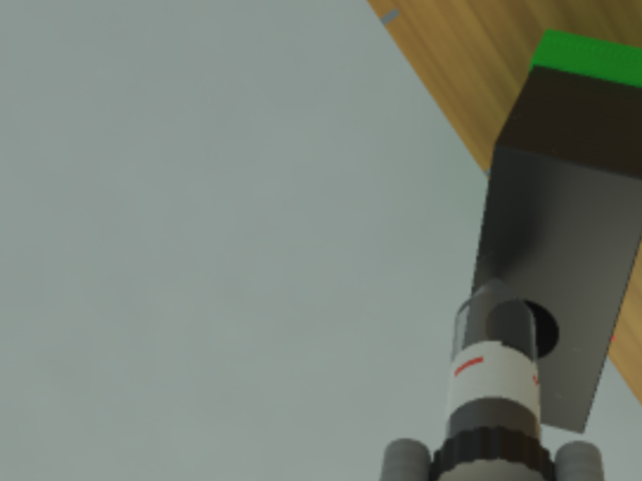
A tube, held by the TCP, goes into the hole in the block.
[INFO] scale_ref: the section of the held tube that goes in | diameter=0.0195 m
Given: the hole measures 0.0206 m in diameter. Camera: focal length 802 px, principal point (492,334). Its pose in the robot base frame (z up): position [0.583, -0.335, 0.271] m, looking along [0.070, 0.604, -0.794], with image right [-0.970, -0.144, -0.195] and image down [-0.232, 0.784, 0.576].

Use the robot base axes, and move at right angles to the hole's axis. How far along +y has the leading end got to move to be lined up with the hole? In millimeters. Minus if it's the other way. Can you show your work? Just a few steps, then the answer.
Move right ≈ 10.5 mm, along [-1.00, 0.10, 0.00]
Move to the far side ≈ 13.7 mm, along [0.10, 1.00, 0.00]
y: 10.5 × 0.1 + 13.7 × 1.0 = 14.8 mm
So: 14.8

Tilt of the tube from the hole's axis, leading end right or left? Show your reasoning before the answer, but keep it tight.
Leading end at (495,286)
50 mm back along its center line: (493,415)
If it were straight, that would be at (449,412)
The difference has a component of 43.0 px right
At about 4.77 px/mm, that's 43.0 / 4.77 = 9.0 mm
Its tail end leans asin(9.0 / 50) = 10° that way, so its leading end points left
So: left

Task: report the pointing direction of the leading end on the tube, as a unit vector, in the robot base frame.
[0.18, 0.03, -0.98]

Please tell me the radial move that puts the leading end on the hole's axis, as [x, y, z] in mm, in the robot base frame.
[-9.1, 14.6, 0.0]

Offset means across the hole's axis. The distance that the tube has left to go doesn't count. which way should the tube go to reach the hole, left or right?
right

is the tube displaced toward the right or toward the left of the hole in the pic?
toward the left

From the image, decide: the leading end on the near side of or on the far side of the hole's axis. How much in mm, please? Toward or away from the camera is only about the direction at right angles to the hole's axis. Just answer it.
near side, 13.7 mm

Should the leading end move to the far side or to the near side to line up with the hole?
far side
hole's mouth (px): (521,330)
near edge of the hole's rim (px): (532,301)
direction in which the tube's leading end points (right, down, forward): [0.01, -0.59, 0.81]
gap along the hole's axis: 3.6 mm
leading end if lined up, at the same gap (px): (519,338)
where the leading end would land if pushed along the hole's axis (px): (497,279)
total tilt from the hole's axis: 11°
